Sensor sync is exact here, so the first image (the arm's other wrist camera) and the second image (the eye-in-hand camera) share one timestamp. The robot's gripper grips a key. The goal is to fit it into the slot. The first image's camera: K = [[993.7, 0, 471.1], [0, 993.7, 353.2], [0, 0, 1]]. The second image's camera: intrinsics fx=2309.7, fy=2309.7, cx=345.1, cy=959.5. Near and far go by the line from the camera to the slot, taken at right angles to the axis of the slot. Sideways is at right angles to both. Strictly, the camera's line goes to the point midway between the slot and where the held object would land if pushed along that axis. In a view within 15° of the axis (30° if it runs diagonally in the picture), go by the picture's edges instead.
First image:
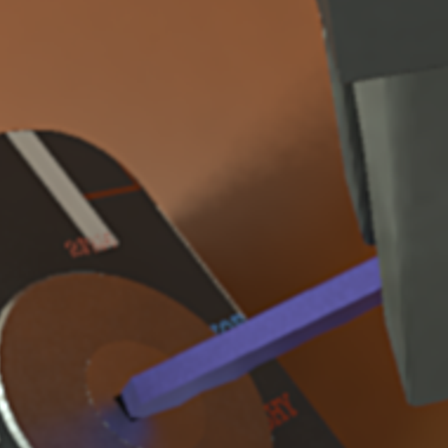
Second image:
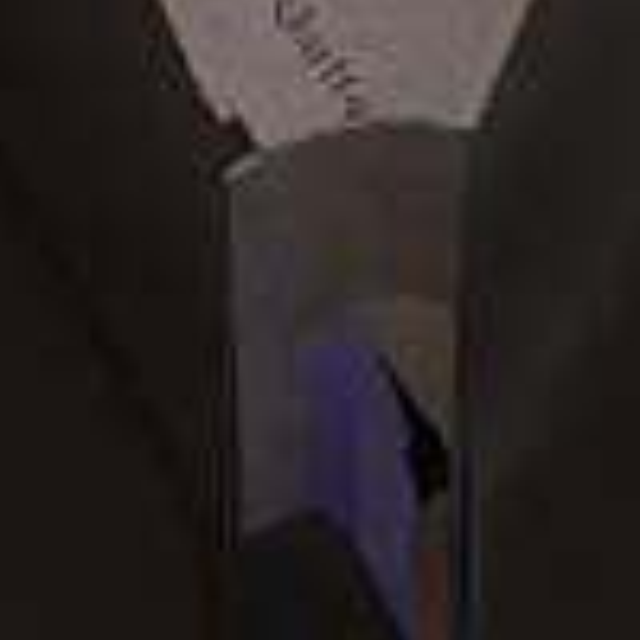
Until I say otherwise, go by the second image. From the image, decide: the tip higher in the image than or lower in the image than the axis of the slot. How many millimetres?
Higher, 2.4 mm
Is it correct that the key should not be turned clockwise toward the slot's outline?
Yes
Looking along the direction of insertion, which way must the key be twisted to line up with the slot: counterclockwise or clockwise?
counterclockwise
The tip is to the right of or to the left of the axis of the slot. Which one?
Left
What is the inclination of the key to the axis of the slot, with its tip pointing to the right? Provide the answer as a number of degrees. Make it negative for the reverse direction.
1
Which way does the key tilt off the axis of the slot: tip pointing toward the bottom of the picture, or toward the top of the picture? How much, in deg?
Up, 20°
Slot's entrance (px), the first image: (148, 397)
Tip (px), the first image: (132, 404)
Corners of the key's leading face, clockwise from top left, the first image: (121, 391), (134, 392), (143, 417), (130, 417)
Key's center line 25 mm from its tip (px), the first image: (354, 296)
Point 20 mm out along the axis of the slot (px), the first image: (269, 282)
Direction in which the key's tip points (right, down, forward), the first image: [-0.89, 0.41, 0.18]
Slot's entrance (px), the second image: (399, 429)
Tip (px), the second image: (362, 382)
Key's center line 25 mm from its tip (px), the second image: (366, 584)
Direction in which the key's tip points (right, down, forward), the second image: [0.00, -0.56, 0.83]
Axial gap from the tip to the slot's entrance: 0.7 mm
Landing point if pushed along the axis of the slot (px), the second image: (362, 382)
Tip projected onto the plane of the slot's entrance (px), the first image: (128, 408)
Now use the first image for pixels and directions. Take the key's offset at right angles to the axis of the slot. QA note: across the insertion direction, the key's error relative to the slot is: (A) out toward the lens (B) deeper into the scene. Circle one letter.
A
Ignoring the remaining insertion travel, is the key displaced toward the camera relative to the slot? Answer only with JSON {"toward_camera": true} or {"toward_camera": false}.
{"toward_camera": true}
